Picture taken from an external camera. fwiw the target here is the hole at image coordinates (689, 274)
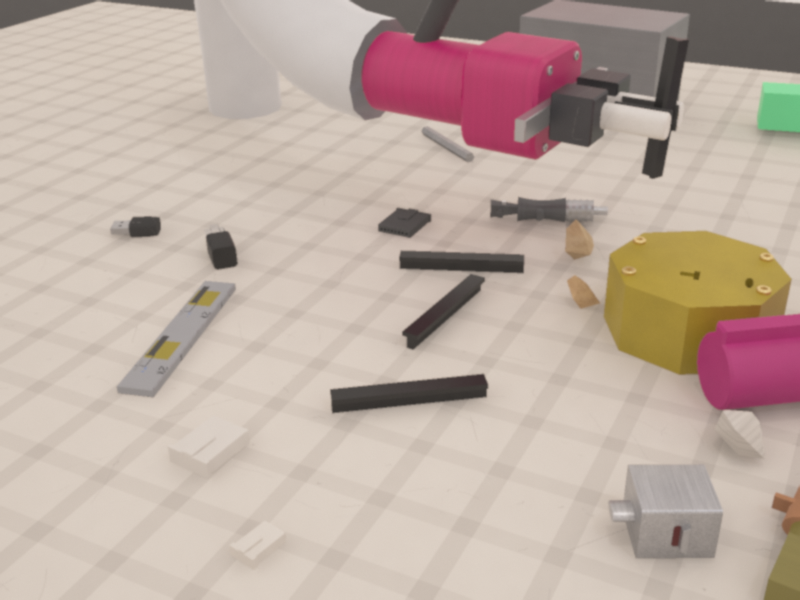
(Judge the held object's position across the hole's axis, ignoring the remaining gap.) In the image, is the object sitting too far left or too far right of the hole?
Left
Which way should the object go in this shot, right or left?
It should go right.
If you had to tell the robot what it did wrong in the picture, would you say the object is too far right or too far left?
I'd say it's too far left.
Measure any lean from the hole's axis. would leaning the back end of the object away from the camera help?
no
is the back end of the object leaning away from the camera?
yes
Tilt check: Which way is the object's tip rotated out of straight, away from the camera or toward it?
The tip is rotated 4° toward the camera.
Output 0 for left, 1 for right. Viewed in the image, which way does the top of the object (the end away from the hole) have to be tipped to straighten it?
0
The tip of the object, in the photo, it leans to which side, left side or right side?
left
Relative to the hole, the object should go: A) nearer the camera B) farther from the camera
A
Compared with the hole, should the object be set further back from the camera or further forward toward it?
Further forward
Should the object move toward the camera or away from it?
toward
